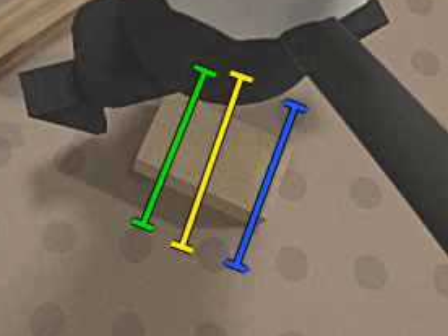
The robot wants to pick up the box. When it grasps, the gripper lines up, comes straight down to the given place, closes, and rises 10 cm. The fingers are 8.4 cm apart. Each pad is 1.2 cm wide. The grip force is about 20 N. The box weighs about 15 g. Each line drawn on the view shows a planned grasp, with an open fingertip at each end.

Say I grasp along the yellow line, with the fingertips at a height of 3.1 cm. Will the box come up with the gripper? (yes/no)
no
